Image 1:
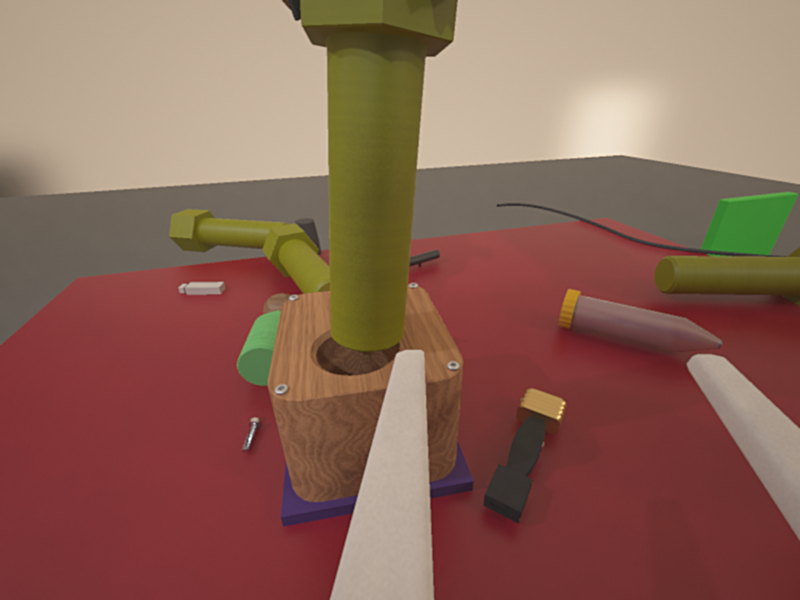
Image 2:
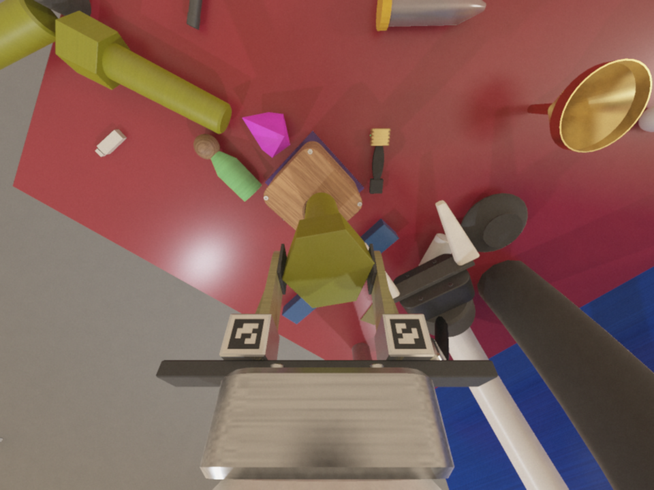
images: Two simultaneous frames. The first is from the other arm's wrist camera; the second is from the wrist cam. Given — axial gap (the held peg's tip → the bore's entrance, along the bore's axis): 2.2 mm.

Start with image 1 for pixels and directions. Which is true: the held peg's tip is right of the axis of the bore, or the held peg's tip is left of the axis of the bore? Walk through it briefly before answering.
Tip at (367, 335), bore at (355, 346)
Gap along the axis ≈ 2.2 mm
Pushed straight in, it lands at (367, 339)
Its miss has a component of 12.8 px right
Scale that way ≈ 2.53 px/mm
Offset = 12.8 / 2.53 = 5.1 mm
Answer: right
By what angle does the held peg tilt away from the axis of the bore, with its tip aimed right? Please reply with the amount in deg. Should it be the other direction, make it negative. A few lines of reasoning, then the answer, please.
Tip at (367, 335)
50 mm back along its center line: (371, 209)
If it were straight, that would be at (358, 211)
The difference has a component of 13.7 px right
At about 2.94 px/mm, that's 13.7 / 2.94 = 4.7 mm
Its tail end leans asin(4.7 / 50) = 5° that way, so its tip points left
Answer: -5
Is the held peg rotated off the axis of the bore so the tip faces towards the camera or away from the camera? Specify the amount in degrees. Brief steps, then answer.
If it were straight, the held peg would be seen about 56° from end-on
It's seen about 60° from end-on
Its tail end leans 60 - 56 = 4° away from the camera, so its tip points towards the camera
Answer: 4 deg towards
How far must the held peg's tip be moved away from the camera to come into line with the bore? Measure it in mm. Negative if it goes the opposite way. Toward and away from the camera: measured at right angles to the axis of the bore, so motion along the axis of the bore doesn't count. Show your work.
Image 1: tip at (367, 335), bore at (355, 346)
Image 2: tip at (321, 207), bore at (320, 212)
Let g be the gap along the axis, d the offset away from image 1's camera, and s the offset to the right in image 1
s ≈ 5.1 mm
In image 1 it looks 4.0 mm out along the axis: 0.82 g + 0.58 d - 0.01 s = 4.0
In image 2 it looks -5.1 mm out along the axis: 0.37 g - 0.67 d - 0.64 s = -5.1
Solving: g = 2.2 mm, d = 3.9 mm
Answer: -3.9
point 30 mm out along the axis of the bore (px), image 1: (348, 277)
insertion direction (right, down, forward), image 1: [0.02, 0.88, 0.48]
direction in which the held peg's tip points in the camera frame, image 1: [-0.06, 0.91, 0.42]
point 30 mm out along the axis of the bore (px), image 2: (319, 225)
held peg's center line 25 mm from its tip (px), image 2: (322, 214)
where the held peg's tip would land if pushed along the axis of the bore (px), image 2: (321, 206)
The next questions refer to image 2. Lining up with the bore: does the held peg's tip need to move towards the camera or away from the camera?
away
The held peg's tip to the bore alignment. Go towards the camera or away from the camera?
away
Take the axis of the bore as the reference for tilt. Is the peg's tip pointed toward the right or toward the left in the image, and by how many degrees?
Toward the left, 2°
